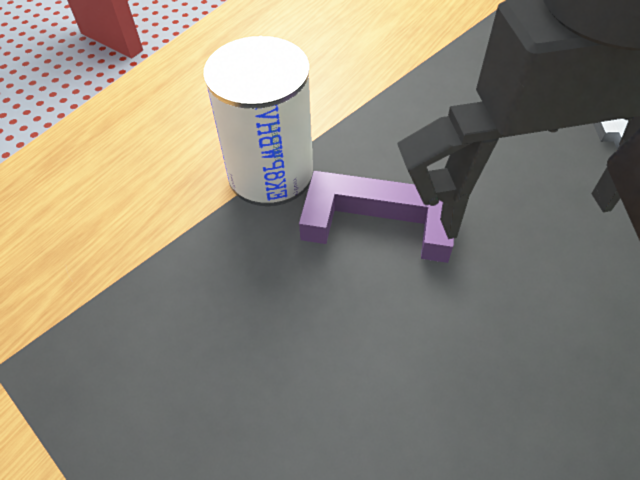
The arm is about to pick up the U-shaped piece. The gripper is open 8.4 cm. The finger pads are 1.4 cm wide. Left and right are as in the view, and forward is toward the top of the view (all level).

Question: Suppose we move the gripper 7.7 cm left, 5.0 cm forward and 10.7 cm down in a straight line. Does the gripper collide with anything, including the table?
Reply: Yes
